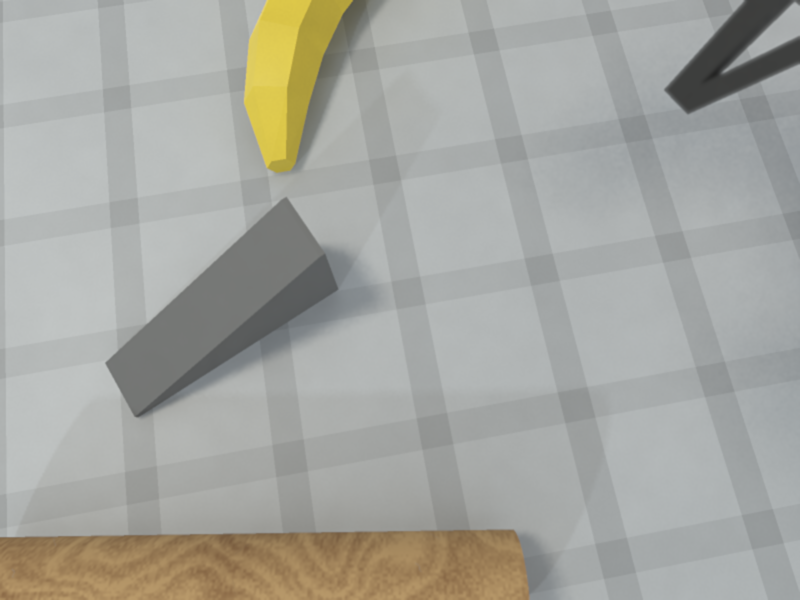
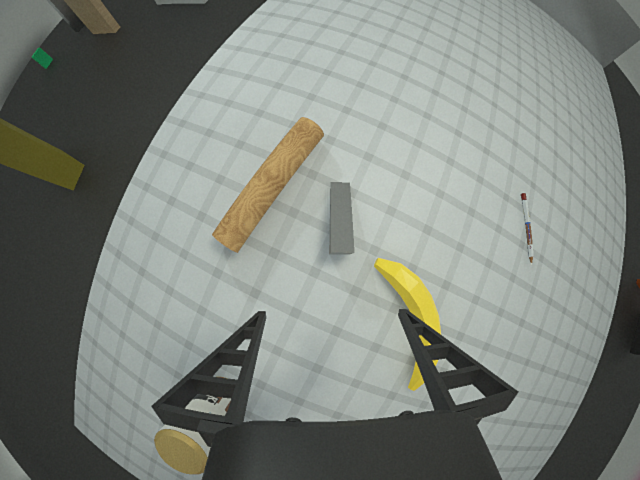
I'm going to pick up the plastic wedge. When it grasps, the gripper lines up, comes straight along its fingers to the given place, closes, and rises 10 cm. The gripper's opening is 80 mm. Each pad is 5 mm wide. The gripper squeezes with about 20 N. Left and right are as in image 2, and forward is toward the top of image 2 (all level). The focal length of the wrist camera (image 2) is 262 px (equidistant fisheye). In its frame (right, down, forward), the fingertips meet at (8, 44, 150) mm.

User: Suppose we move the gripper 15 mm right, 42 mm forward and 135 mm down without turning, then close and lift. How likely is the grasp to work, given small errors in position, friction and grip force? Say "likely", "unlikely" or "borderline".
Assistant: borderline
